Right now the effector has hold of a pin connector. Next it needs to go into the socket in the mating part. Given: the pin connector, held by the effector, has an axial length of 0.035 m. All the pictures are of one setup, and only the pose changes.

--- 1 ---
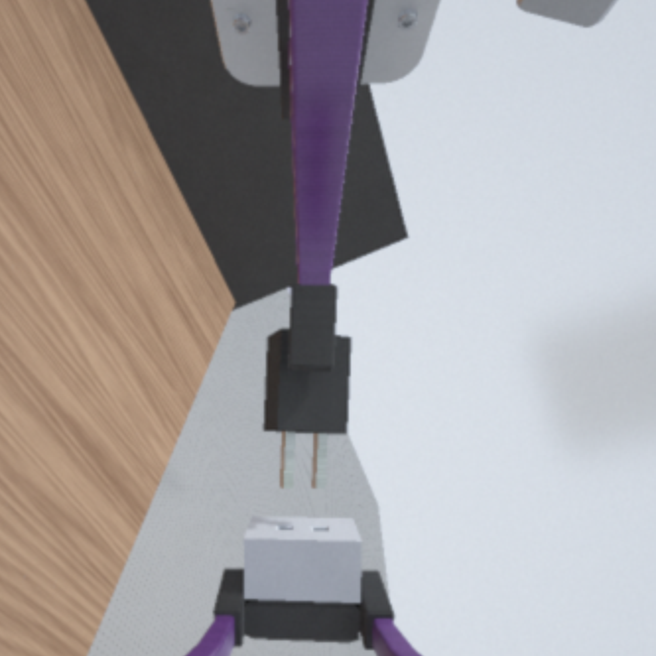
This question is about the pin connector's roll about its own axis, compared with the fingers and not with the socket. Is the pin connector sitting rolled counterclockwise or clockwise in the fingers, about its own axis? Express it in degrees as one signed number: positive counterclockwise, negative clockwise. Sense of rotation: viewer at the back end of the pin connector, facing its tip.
+24
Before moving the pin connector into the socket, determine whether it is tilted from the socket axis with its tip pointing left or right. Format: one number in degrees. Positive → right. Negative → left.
-2
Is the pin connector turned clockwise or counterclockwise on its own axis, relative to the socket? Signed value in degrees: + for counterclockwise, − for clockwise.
+24
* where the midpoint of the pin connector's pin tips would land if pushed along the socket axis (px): [302, 527]

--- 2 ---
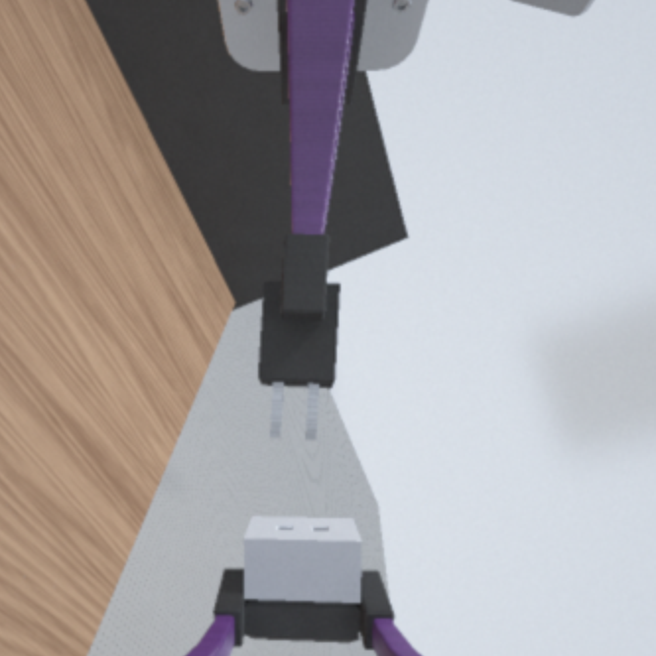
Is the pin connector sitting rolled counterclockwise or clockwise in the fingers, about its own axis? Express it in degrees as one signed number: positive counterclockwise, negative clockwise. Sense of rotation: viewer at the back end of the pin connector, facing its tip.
0
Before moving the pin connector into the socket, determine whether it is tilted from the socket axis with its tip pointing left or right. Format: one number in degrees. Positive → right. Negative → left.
-3
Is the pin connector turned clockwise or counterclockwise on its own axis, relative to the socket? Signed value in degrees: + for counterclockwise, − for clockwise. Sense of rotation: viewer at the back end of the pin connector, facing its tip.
0
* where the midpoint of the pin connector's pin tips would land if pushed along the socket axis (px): [292, 526]

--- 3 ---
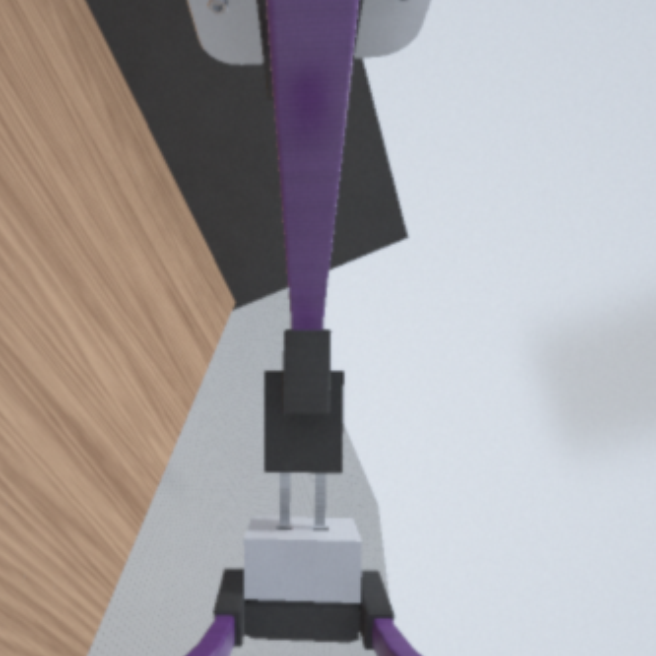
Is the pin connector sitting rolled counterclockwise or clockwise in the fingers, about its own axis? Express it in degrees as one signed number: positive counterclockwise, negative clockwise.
0
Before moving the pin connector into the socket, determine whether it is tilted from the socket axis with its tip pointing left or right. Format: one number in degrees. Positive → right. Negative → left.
0
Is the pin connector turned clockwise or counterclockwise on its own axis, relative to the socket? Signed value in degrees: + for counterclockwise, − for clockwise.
0
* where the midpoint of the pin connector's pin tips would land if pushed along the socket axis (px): [302, 527]

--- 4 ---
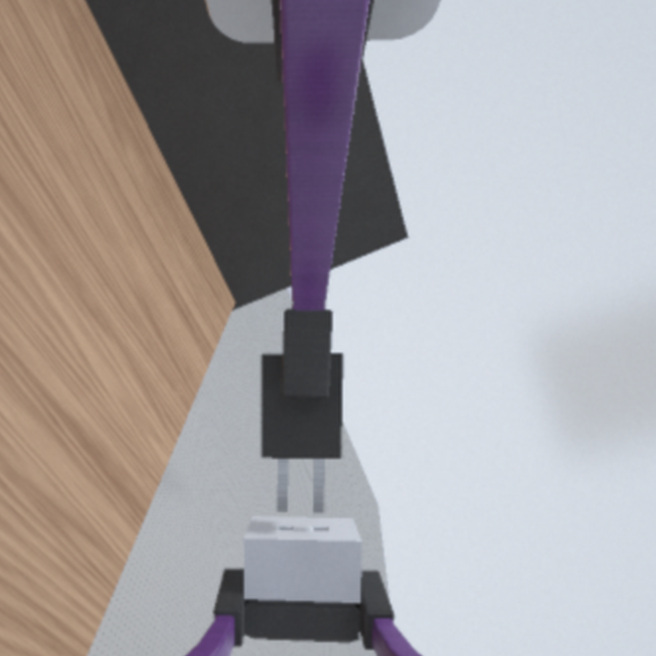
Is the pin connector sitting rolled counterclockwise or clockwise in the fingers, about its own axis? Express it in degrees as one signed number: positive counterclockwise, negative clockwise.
0
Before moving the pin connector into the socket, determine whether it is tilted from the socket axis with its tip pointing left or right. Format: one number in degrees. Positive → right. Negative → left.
0
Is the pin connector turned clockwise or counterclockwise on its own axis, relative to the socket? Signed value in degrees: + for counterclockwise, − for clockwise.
0
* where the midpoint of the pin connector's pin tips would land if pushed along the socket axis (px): [300, 530]

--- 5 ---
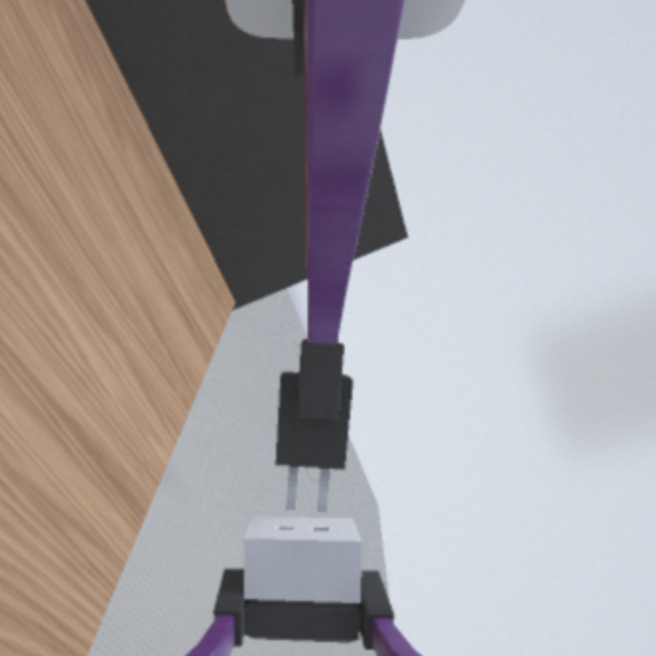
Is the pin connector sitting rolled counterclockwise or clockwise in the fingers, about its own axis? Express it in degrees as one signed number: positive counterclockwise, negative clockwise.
0
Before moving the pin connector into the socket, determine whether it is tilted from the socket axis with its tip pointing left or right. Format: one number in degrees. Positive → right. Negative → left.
-3
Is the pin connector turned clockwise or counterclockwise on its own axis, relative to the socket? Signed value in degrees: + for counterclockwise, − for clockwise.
0
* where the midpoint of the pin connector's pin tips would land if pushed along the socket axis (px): [306, 512]

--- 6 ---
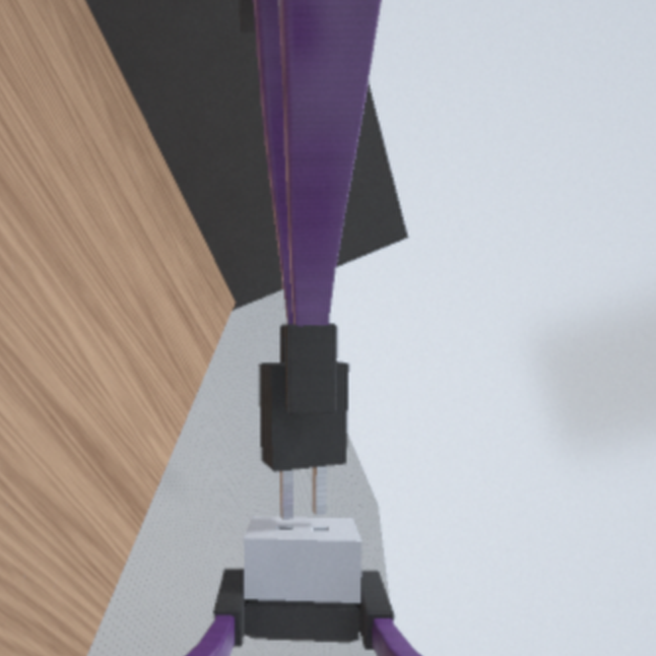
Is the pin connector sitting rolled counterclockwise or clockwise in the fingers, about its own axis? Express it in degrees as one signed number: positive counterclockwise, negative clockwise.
+15
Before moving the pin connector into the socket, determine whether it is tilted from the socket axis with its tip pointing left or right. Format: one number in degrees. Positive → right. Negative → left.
+1
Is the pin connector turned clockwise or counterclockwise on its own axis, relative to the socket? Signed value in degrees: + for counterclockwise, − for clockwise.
+21
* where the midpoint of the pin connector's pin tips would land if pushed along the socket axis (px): [302, 527]

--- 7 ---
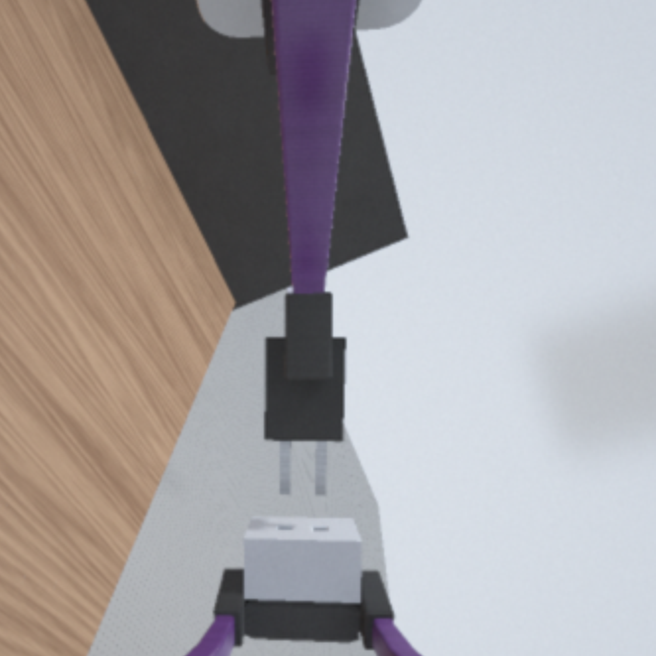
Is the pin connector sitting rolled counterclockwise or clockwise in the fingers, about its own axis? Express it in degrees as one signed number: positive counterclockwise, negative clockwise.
0
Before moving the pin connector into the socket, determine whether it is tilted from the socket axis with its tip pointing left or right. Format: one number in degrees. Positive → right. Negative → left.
0
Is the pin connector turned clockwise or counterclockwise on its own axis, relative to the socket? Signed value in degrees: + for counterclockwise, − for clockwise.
0
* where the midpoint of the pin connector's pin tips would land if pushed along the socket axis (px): [302, 527]

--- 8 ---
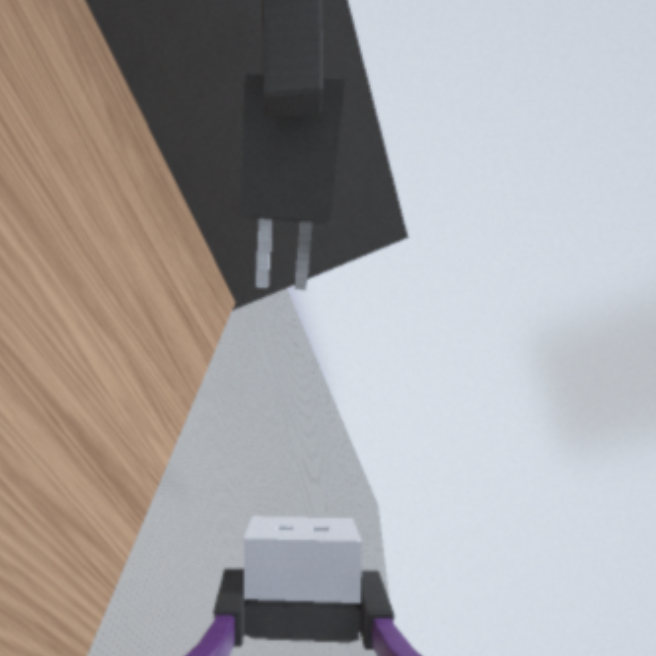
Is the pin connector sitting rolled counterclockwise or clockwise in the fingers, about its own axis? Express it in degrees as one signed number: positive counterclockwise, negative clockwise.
+1
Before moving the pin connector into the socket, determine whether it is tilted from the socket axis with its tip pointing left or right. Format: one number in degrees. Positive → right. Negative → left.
-4
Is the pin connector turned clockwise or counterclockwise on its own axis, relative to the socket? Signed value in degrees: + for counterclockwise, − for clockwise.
0
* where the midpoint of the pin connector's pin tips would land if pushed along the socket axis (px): [280, 533]
